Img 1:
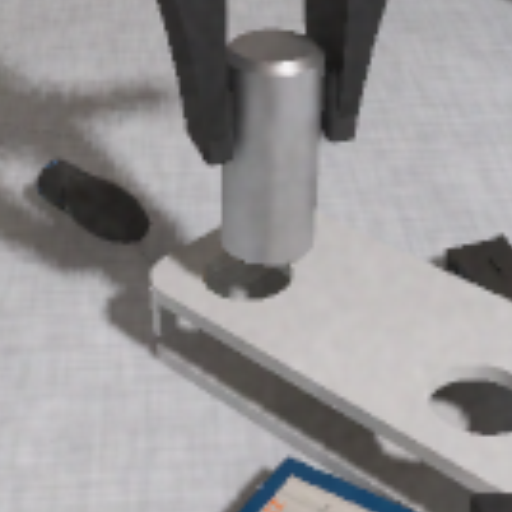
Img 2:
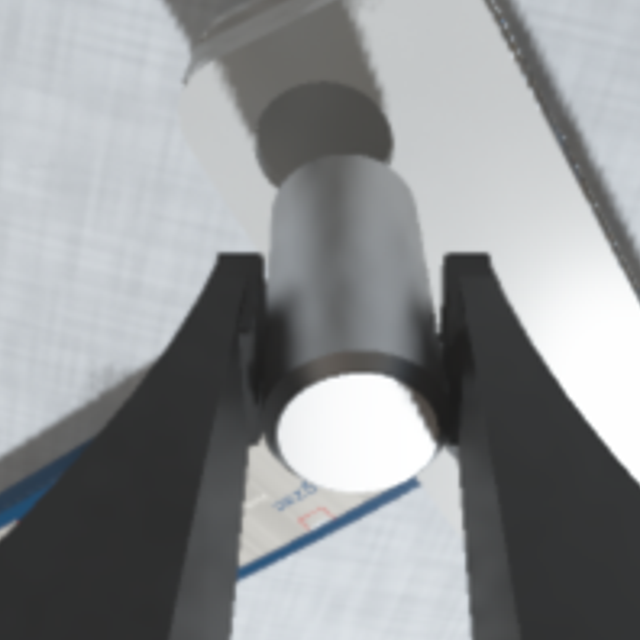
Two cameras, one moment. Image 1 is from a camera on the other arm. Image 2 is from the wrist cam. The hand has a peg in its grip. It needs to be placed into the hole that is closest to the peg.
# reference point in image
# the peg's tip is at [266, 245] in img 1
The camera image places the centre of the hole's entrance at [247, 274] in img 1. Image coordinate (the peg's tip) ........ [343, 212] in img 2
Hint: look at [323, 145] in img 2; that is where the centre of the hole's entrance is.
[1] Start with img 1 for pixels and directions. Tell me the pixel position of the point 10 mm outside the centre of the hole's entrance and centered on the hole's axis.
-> [246, 240]
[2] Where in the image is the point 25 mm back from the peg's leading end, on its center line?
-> [270, 153]
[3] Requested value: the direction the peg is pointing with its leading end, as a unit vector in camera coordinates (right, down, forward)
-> [0.00, 0.85, 0.52]
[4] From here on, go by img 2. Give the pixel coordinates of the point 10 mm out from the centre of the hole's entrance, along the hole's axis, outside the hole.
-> [321, 175]
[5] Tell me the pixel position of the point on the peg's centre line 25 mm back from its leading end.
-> [349, 305]
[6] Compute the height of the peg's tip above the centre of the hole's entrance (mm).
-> 11.2
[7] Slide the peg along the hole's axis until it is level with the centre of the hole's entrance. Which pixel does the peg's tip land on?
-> [344, 177]
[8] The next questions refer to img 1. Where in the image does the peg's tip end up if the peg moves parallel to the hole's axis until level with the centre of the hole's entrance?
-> [267, 284]
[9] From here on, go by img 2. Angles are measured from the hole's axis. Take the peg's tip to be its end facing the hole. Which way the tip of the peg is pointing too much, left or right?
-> It points too much to the left.
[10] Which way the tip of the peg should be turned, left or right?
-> It should be turned to the right.
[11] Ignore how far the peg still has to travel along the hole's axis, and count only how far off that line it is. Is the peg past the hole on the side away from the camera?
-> Yes
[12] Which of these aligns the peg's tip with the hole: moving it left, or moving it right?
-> left
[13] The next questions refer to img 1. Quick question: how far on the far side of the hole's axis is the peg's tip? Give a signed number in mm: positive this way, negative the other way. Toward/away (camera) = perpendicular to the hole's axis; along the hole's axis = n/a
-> -4.6
